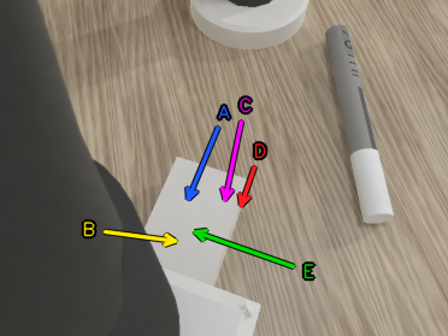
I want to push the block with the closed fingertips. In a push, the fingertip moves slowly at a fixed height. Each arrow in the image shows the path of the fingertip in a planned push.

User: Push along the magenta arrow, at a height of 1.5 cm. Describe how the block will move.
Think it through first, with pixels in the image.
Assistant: The push goes from [241, 121] to [225, 198].
In the image, it goes mostly down.
The center of mass is at [191, 228].
The push's line passes right of the center of mass.
Pushing down, right of the center of mass, turns it clockwise.
Answer: It slides, and turns clockwise by about 10° (seen from above).
